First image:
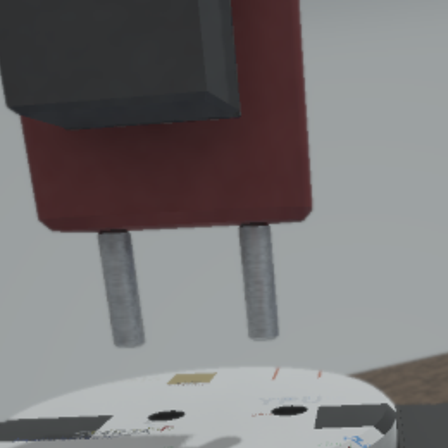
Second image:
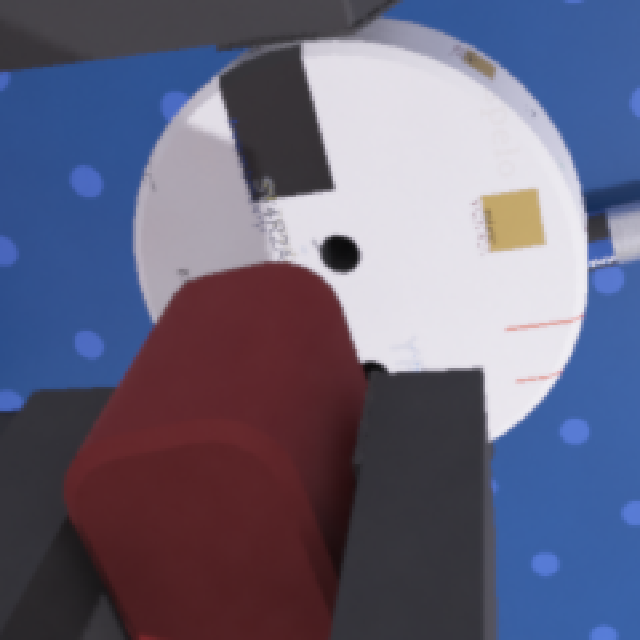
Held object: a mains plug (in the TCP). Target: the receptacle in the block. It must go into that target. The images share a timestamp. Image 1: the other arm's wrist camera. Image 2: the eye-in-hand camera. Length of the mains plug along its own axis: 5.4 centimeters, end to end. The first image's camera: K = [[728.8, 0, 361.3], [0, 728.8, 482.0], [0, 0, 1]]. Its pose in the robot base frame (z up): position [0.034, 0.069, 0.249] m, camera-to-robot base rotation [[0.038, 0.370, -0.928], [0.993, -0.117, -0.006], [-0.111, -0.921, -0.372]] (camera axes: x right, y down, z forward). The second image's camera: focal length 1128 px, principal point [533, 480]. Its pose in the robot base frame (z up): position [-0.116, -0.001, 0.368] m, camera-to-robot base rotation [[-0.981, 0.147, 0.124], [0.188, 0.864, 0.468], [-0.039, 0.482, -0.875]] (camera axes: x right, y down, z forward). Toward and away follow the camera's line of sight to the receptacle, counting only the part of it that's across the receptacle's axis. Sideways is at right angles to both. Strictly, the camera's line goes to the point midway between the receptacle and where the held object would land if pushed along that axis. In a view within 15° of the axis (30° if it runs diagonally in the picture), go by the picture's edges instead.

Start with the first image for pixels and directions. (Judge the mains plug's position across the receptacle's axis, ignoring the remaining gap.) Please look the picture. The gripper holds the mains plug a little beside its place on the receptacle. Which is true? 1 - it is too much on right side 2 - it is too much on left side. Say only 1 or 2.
2
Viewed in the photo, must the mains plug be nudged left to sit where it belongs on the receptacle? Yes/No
No
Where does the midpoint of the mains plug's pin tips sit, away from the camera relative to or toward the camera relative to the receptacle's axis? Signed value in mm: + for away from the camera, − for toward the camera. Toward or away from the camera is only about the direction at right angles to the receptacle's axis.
-3.9
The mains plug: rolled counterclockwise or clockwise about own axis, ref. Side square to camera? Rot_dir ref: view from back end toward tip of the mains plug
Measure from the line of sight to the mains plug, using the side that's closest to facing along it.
clockwise
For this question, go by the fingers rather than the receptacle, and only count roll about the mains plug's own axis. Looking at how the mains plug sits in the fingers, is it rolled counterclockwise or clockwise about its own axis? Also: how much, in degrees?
counterclockwise, 9°
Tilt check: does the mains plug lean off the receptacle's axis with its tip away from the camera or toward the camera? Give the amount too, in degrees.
toward, 4°
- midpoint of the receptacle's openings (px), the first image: [227, 413]
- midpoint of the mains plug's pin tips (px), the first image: [197, 343]
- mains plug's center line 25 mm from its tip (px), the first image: [175, 151]
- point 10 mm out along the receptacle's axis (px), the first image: [220, 348]
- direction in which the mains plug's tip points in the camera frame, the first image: [0.05, 0.95, 0.31]
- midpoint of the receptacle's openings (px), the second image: [356, 317]
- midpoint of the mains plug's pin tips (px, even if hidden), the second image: [304, 344]
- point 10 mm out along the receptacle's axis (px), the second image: [344, 349]
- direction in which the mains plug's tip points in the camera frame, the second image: [-0.04, -0.53, 0.85]
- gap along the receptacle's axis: 11.8 mm
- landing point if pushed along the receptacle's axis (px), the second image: [321, 307]
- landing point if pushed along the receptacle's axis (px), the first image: [207, 422]
